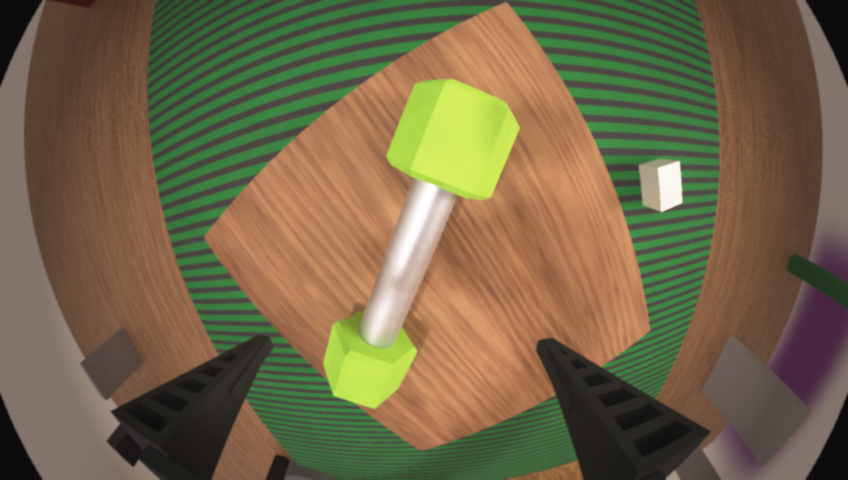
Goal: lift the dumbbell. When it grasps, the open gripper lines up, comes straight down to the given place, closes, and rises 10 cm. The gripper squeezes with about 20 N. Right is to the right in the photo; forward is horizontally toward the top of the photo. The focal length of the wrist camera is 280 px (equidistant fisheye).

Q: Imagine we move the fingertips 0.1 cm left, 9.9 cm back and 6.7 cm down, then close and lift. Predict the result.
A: The fingers miss it, and close on air.

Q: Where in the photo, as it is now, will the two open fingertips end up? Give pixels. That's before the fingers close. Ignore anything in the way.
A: [345, 387] and [478, 388]

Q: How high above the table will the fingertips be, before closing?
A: 2.0 cm

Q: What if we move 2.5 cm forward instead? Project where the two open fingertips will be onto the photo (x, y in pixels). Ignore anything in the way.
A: [255, 285] and [550, 285]

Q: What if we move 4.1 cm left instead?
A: [201, 328] and [427, 350]
